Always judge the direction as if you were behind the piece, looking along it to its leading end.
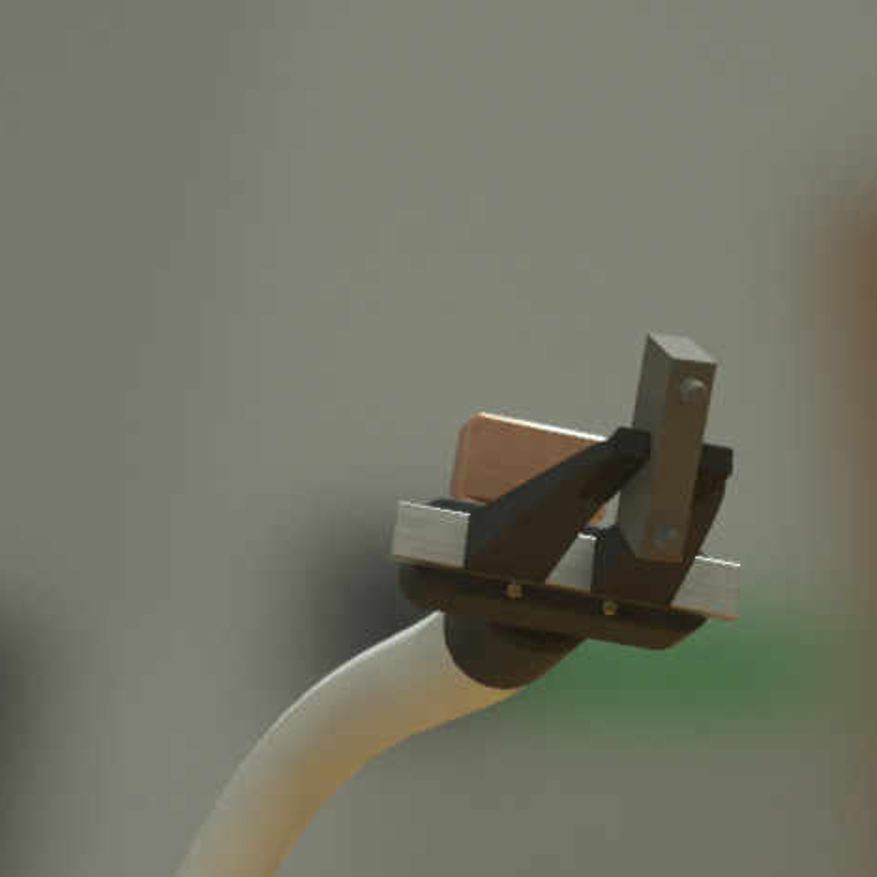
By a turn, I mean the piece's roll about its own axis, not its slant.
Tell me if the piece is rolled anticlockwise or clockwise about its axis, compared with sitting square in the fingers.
clockwise
